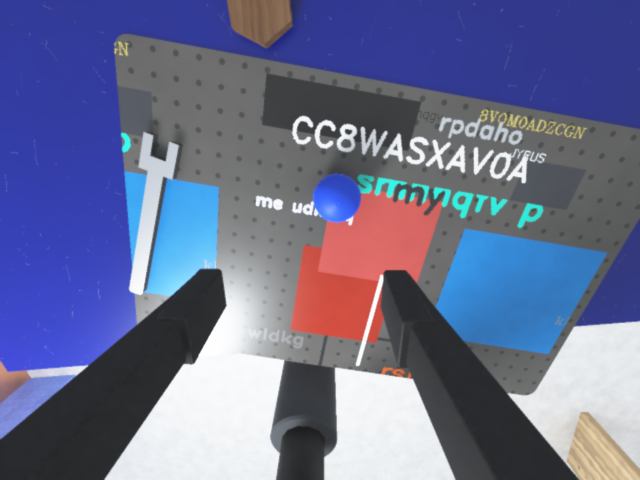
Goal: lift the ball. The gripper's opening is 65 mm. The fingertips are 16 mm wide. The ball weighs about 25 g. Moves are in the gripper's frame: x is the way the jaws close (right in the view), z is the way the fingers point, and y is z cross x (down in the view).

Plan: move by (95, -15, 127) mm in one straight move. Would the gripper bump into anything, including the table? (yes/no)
no

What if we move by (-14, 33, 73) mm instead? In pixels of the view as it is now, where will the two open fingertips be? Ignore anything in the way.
(245, 275) and (339, 275)

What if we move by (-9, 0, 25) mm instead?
(223, 261) and (354, 262)
